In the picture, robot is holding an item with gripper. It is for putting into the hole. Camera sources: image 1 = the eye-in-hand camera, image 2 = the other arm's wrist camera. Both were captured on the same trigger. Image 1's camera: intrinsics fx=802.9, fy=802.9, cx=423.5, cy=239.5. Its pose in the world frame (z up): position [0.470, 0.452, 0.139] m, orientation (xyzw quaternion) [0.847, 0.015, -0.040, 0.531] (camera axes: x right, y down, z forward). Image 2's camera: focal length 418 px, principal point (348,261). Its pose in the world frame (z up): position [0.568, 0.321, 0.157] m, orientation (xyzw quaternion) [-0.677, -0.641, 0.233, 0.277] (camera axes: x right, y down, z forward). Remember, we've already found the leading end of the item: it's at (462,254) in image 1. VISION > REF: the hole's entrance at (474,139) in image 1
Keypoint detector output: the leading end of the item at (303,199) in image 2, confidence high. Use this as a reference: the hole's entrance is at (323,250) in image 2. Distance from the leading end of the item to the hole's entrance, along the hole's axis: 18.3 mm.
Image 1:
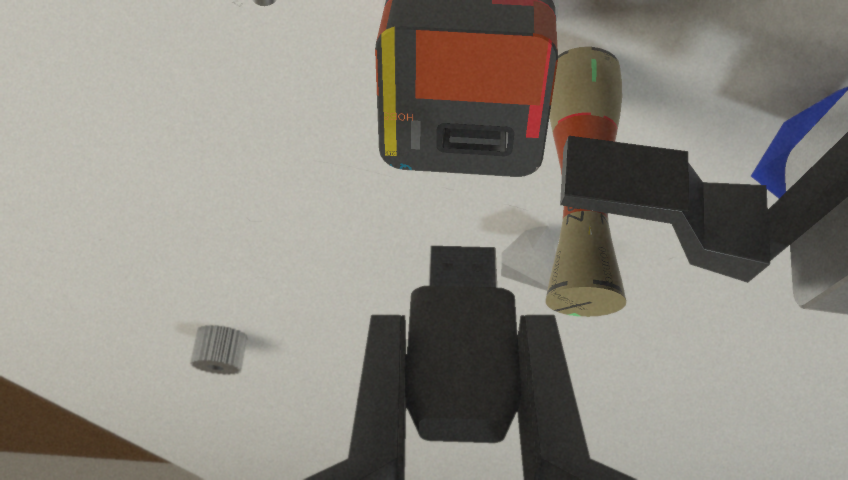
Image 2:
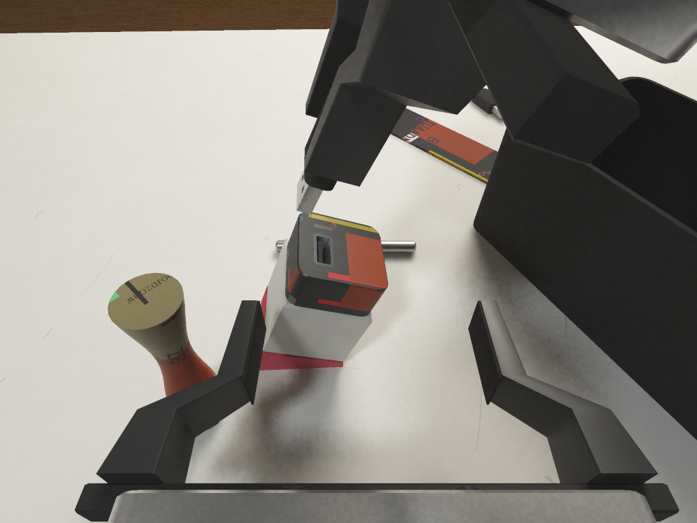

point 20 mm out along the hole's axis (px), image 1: (470,212)
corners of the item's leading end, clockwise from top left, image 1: (430,244), (495,246), (494,263), (429,262)
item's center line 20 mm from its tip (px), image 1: (462,337)
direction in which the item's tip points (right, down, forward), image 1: [0.04, -0.68, 0.74]
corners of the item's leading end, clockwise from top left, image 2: (296,184), (310,188), (310,215), (296,211)
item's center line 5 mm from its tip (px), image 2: (309,187)
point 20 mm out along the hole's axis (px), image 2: (344,206)
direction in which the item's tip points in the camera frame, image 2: [-0.41, 0.60, 0.69]
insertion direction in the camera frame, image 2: [-0.36, 0.65, 0.68]
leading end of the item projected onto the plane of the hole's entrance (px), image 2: (287,240)
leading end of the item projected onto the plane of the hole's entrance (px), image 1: (467,188)
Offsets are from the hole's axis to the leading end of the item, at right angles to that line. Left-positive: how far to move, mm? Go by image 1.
-0.9 mm
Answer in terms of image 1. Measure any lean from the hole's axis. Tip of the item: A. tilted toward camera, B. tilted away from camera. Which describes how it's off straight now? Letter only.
B
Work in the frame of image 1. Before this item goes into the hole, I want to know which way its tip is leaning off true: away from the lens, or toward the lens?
Away from the lens
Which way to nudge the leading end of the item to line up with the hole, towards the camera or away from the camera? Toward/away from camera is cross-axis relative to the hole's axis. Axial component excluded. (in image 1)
towards
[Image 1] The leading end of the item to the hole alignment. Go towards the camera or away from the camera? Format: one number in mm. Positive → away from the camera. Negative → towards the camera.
-12.3
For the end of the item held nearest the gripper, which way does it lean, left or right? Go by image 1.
right
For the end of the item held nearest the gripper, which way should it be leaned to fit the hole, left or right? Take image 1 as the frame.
left
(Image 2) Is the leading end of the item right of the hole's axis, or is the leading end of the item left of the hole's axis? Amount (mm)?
12.1 mm left
